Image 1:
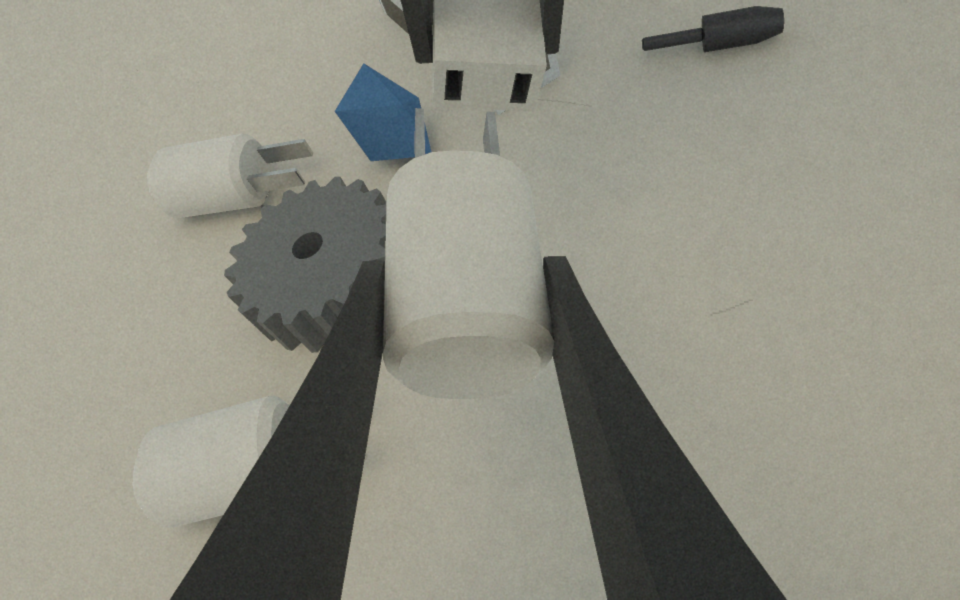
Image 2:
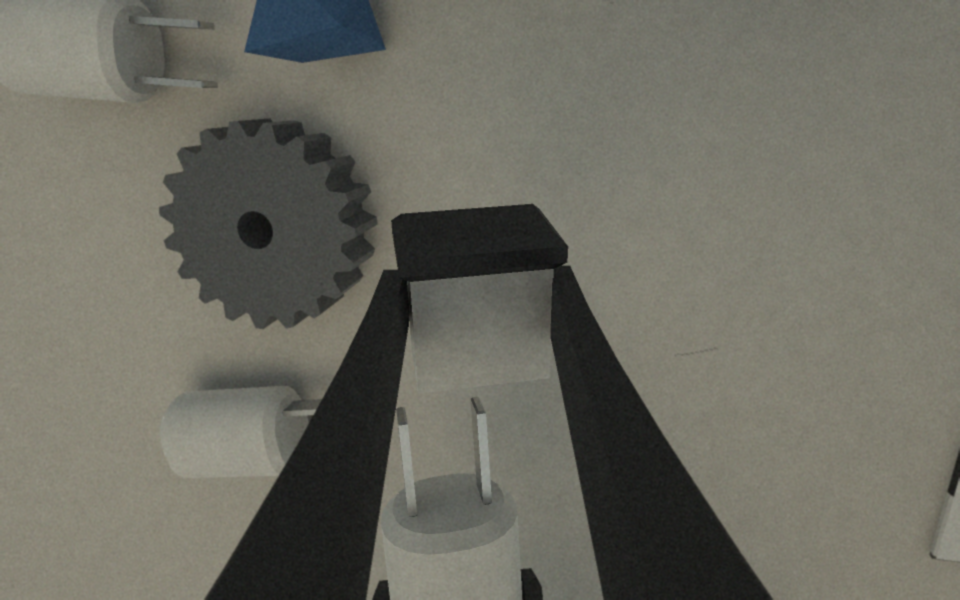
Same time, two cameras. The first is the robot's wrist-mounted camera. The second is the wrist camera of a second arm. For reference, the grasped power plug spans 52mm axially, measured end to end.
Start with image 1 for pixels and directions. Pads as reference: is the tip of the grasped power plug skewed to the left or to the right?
left

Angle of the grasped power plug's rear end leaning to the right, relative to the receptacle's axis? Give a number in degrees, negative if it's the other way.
2

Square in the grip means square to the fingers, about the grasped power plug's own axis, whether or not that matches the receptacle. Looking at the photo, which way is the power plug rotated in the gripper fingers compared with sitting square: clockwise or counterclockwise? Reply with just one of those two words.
clockwise

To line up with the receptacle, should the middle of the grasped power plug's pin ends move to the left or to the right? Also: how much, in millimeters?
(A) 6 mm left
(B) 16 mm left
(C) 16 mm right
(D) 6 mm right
D

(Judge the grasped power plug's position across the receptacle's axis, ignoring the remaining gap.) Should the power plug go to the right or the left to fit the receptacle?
It should go to the right.

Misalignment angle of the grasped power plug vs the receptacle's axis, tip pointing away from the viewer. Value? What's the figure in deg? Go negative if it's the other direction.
11
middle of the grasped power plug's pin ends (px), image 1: (454, 122)
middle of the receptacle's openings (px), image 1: (487, 87)
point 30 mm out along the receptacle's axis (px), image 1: (494, 225)
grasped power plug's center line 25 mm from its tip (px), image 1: (460, 224)
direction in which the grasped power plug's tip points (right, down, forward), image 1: [-0.07, -0.81, 0.58]
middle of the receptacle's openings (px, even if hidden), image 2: (477, 363)
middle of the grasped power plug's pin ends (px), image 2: (440, 409)
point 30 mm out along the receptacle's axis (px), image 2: (480, 502)
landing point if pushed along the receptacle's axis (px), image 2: (437, 366)
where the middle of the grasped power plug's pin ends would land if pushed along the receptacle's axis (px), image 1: (453, 87)
